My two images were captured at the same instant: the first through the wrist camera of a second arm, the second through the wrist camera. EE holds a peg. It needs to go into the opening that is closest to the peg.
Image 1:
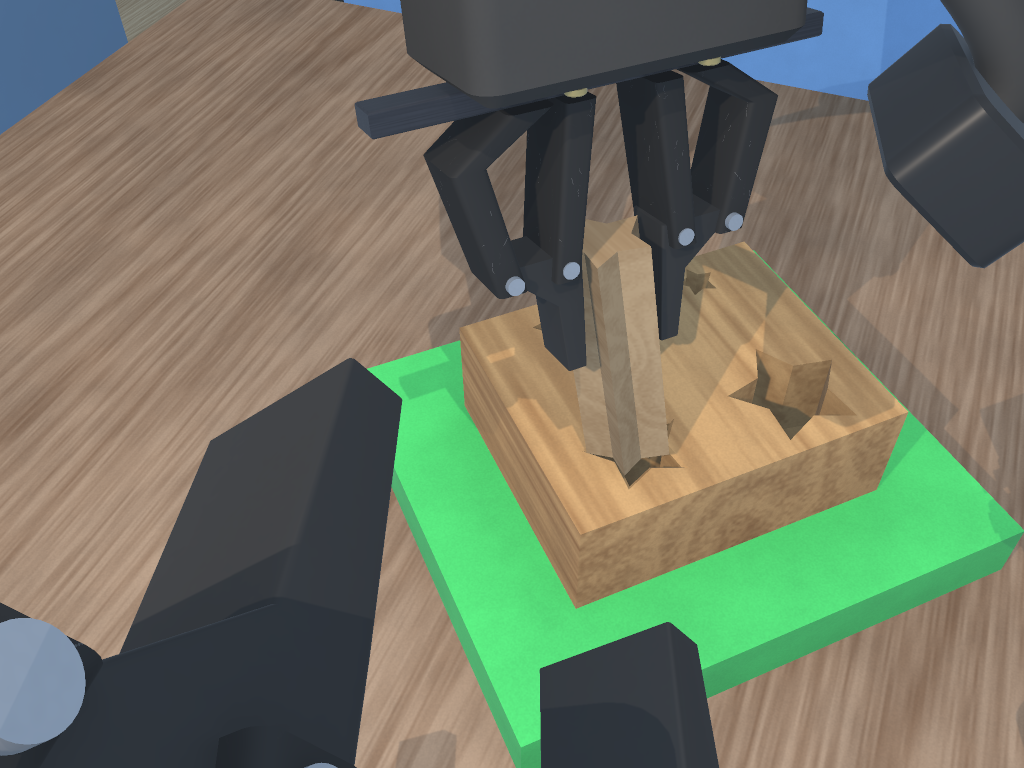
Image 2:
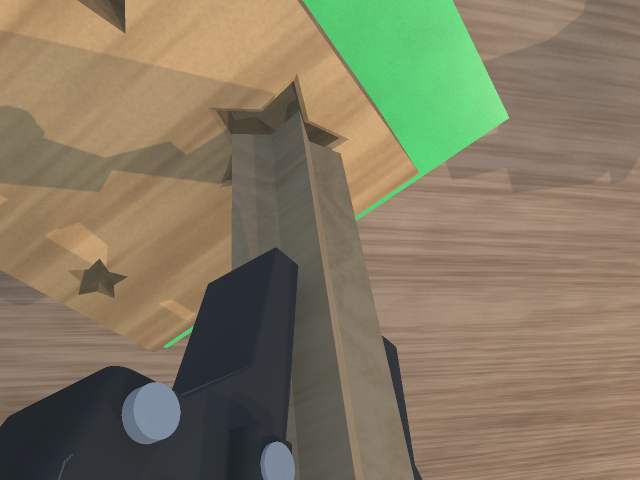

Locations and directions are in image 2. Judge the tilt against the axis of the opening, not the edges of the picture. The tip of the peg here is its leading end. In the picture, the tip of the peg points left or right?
right
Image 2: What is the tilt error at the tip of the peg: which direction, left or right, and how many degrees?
Right, 5°
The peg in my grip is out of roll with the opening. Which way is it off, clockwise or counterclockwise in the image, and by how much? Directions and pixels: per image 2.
Counterclockwise, by 2°.
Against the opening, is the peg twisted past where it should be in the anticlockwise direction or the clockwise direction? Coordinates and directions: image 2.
anticlockwise
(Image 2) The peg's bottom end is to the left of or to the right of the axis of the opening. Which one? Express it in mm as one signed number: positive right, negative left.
+1.1
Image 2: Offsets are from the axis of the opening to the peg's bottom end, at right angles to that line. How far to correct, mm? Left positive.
1.1 mm
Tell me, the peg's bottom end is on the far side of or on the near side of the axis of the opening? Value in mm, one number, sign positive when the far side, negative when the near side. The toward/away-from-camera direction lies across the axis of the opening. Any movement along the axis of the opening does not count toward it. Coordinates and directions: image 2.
+2.5
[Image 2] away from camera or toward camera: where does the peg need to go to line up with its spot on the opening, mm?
toward camera, 2.5 mm
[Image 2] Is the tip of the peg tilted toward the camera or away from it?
toward
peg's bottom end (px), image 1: [628, 444]
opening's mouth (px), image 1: [636, 446]
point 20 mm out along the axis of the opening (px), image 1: [641, 401]
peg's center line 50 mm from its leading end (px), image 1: [612, 313]
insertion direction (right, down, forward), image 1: [0.02, 0.69, 0.72]
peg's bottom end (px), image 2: [283, 158]
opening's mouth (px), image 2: [275, 145]
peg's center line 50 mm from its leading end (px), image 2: [304, 361]
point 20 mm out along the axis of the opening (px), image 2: [286, 194]
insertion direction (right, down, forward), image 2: [-0.18, -0.62, 0.76]
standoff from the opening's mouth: 2.1 mm
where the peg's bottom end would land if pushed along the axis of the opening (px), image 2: [282, 153]
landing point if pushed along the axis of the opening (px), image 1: [628, 448]
